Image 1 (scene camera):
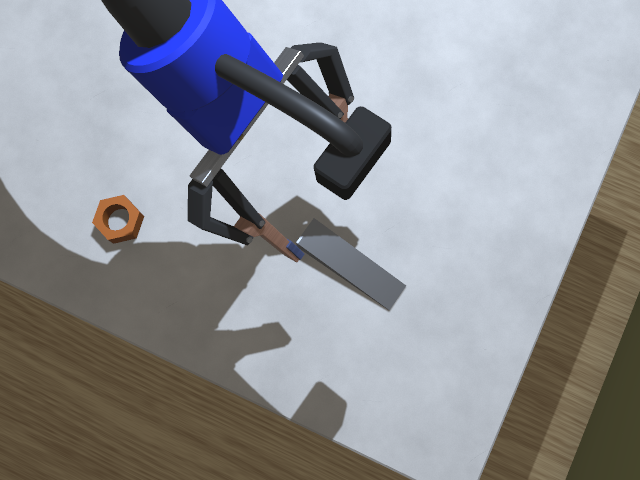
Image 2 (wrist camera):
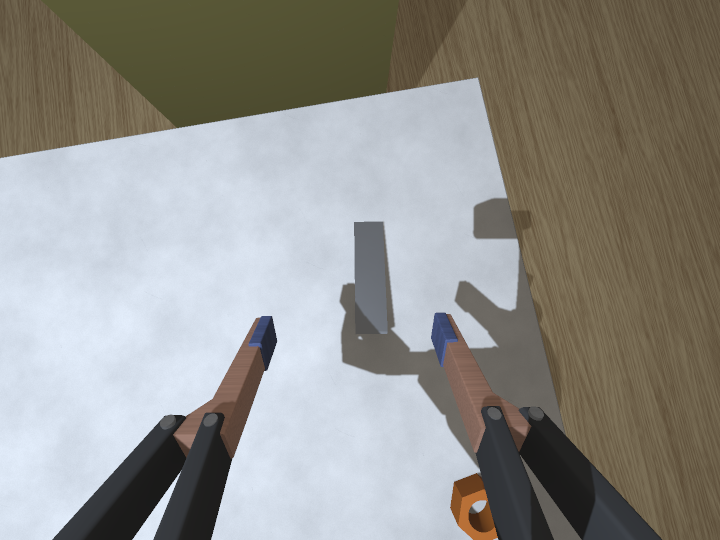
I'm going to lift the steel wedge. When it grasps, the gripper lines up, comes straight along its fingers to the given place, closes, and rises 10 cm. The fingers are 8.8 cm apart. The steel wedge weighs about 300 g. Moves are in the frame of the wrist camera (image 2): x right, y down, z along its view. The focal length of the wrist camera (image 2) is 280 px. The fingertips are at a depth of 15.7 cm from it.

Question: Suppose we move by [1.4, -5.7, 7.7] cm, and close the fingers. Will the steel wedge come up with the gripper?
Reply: No

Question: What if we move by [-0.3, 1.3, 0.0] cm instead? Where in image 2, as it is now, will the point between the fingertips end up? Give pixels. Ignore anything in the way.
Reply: [349, 350]

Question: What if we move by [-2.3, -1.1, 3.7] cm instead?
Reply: [322, 300]

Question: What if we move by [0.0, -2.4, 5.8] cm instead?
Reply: [355, 280]

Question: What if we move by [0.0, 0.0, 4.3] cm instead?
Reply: [355, 314]
